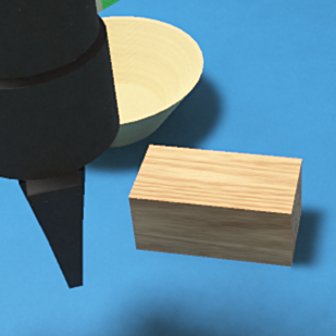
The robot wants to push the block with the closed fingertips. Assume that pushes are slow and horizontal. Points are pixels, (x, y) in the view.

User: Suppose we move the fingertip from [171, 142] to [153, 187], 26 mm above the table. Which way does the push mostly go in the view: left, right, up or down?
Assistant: down

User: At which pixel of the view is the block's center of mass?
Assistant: [218, 204]

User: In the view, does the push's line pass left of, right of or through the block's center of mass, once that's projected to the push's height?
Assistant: Left of it

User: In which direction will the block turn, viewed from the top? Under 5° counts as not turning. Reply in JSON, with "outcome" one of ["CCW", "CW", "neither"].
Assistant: {"outcome": "CCW"}
